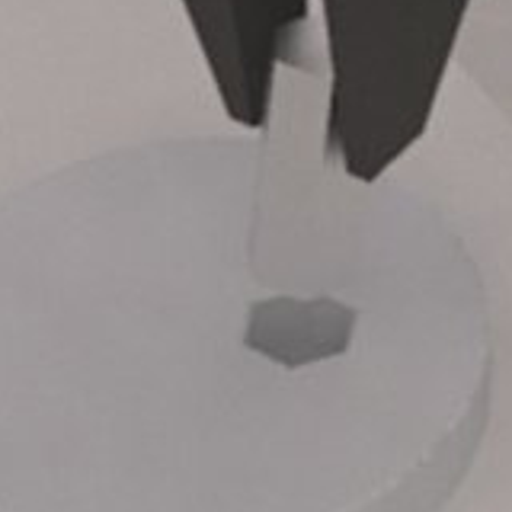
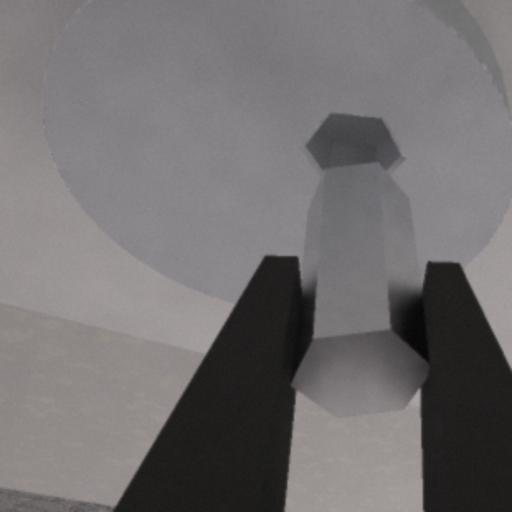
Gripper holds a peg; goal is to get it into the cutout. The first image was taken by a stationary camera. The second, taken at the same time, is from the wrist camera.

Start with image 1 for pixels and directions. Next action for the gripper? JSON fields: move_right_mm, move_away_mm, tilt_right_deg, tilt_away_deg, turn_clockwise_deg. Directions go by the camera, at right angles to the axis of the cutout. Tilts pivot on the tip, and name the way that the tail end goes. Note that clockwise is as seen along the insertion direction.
{"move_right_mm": -1.1, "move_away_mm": 1.5, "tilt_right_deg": -10, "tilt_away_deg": -7, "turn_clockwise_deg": 13}
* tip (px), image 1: (301, 265)
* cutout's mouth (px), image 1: (299, 323)
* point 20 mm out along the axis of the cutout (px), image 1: (292, 242)
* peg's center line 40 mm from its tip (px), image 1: (324, 77)
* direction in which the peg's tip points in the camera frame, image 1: [-0.13, 0.76, 0.64]
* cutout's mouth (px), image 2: (353, 153)
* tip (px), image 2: (358, 204)
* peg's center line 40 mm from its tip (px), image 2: (361, 346)
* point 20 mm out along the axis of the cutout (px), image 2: (348, 217)
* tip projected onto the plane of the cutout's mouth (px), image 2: (361, 155)
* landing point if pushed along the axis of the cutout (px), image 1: (306, 328)
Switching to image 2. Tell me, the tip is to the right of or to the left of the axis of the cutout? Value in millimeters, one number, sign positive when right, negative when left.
1.8
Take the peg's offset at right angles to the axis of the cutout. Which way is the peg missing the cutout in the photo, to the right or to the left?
It's missing it to the right.
